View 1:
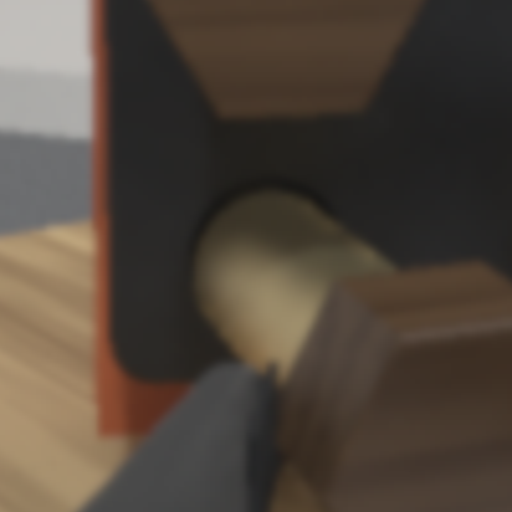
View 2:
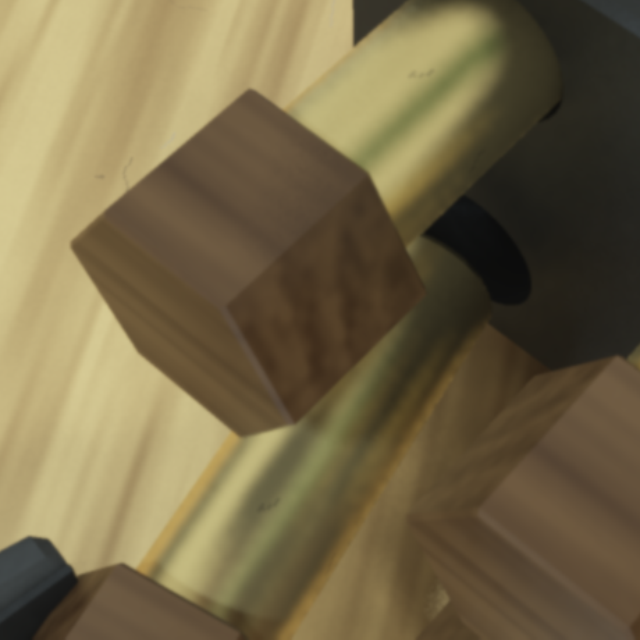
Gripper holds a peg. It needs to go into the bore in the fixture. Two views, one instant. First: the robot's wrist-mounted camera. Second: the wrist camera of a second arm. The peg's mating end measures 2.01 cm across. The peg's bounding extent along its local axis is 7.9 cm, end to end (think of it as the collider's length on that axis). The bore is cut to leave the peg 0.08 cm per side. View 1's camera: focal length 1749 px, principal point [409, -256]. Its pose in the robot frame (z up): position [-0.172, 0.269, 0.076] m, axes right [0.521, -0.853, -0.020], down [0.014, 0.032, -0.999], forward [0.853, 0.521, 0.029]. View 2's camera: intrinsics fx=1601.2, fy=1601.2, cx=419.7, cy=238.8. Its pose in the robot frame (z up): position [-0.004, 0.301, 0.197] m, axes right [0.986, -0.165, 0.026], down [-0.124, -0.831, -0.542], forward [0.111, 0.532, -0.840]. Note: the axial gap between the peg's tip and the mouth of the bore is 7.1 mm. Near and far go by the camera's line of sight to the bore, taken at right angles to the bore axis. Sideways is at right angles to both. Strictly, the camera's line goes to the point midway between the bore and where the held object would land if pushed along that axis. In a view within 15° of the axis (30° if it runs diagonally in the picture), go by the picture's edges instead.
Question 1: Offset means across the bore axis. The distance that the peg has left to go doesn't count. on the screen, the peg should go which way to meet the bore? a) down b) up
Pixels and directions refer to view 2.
a

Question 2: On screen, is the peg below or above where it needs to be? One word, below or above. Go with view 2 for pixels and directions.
above

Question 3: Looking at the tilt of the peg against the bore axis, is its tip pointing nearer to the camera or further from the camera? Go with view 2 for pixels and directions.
Further

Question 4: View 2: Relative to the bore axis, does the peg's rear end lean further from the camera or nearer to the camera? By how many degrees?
Nearer, 4°

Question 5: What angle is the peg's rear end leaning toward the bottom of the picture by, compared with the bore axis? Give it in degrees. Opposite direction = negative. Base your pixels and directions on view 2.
11
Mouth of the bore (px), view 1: [267, 254]
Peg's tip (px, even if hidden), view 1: [264, 265]
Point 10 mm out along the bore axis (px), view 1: [272, 273]
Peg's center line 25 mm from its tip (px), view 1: [317, 316]
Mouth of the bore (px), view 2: [469, 245]
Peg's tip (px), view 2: [431, 272]
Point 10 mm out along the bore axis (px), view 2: [422, 292]
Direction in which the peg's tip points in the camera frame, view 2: [0.49, -0.73, 0.48]
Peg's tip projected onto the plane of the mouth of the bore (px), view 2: [464, 239]
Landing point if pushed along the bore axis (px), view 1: [260, 251]

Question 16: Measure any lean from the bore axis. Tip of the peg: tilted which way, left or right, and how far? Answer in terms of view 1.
11° to the left

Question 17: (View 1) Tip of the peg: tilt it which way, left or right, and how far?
11° to the right

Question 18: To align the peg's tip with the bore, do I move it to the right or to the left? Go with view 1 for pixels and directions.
Right

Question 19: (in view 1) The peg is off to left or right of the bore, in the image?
Left
